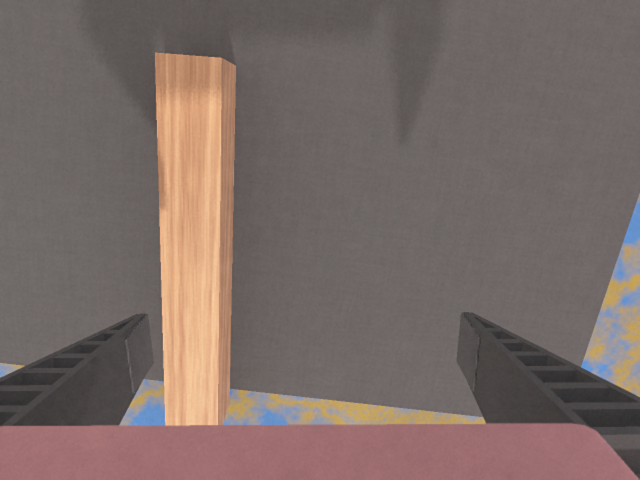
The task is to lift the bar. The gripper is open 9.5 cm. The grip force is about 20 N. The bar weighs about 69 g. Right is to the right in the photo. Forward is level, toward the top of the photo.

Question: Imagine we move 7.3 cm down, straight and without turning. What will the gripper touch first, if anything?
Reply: The bar
